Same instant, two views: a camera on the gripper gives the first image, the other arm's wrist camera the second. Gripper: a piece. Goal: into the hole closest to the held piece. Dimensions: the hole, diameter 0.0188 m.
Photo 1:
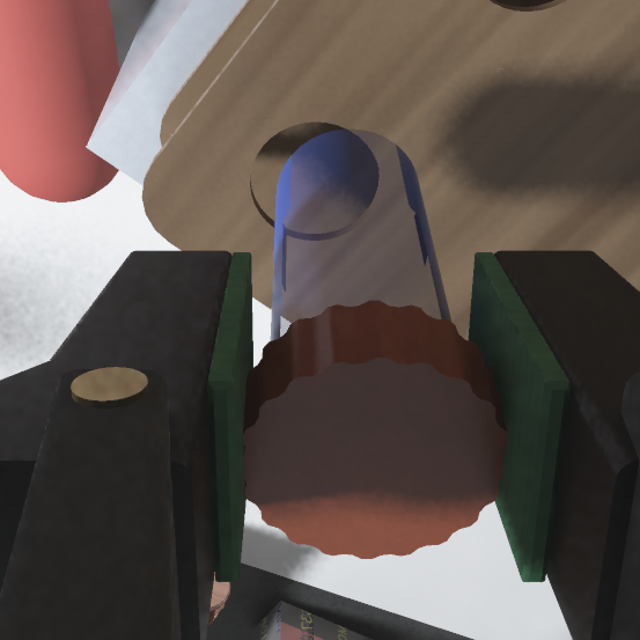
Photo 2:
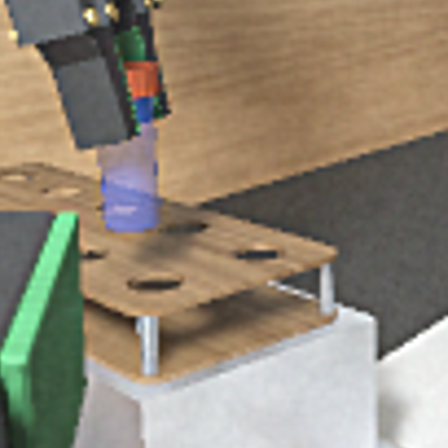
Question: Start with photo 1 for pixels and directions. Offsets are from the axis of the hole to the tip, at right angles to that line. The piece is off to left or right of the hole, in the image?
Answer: Right
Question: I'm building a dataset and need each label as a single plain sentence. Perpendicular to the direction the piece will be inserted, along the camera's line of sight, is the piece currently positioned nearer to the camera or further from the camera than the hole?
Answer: It is positioned nearer to the camera.
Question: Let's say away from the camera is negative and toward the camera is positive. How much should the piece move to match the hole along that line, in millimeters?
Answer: -6.9 mm
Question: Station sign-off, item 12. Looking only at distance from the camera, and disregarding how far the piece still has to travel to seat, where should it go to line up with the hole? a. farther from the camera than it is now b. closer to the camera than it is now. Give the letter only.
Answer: a
